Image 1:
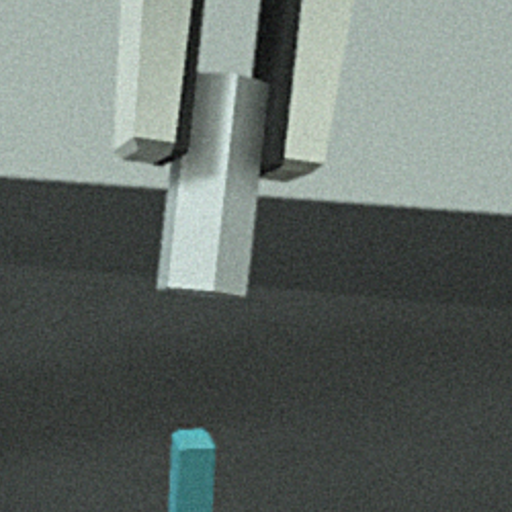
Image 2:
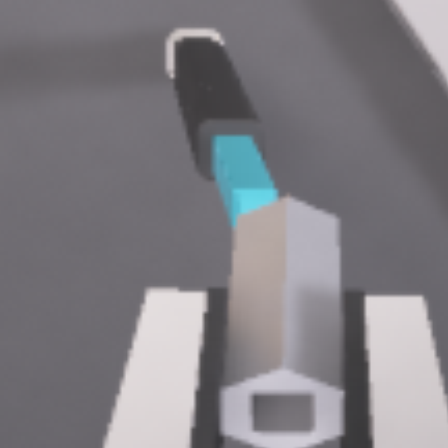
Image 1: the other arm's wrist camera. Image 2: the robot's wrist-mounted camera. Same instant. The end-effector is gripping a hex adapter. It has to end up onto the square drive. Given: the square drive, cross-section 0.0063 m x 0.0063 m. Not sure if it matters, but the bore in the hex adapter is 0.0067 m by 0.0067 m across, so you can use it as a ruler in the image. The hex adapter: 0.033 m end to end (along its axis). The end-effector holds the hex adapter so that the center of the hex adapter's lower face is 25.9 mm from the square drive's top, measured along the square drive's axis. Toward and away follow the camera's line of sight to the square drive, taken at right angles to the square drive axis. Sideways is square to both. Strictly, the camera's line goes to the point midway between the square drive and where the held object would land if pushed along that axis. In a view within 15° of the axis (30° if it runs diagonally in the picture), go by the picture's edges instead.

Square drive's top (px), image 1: (193, 434)
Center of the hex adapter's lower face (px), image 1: (200, 294)
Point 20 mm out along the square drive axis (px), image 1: (199, 320)
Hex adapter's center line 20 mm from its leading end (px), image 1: (214, 166)
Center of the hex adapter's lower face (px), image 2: (286, 237)
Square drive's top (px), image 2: (254, 210)
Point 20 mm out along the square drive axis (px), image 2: (272, 254)
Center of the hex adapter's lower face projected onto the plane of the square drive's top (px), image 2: (262, 182)
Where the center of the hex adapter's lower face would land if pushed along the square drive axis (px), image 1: (193, 445)

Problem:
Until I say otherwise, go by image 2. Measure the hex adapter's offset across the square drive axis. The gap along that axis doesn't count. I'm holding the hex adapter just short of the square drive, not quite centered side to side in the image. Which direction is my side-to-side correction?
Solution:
Leftward.

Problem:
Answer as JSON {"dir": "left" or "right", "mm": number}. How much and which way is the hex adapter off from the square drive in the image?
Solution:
{"dir": "right", "mm": 2.6}

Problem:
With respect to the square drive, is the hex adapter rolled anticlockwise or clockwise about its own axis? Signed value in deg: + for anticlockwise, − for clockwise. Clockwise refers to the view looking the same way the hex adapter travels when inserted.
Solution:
2

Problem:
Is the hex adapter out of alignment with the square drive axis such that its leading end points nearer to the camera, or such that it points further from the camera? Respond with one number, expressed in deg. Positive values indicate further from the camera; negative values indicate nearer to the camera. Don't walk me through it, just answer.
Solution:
-15

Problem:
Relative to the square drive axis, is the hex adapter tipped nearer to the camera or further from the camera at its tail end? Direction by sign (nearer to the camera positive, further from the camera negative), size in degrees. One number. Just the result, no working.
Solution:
-15

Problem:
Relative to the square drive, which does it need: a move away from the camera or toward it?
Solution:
away

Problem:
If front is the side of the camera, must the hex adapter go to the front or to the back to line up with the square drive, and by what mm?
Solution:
To the back, 3.9 mm.
